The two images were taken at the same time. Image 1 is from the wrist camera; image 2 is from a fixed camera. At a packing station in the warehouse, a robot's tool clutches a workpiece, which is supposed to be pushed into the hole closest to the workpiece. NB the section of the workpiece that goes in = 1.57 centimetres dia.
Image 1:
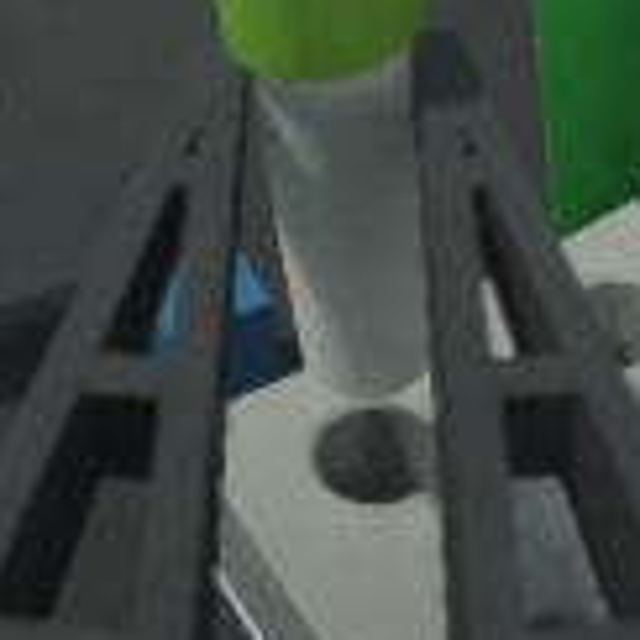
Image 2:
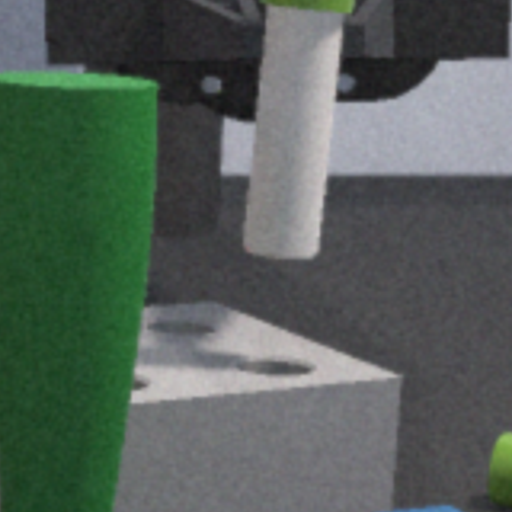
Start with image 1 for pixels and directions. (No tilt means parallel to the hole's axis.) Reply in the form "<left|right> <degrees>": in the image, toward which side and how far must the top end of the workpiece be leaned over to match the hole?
right 3

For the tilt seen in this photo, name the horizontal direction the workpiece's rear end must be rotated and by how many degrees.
Right, 3°
